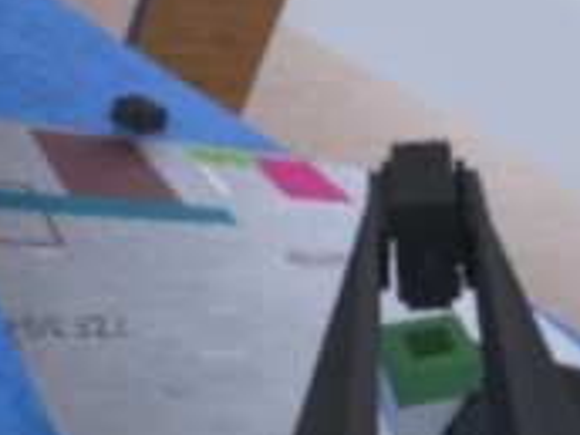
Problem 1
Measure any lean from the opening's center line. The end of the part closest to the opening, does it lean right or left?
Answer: It leans right.
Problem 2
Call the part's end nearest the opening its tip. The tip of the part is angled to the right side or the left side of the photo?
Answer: It is angled to the right side.
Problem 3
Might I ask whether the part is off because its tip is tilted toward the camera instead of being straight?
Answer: No
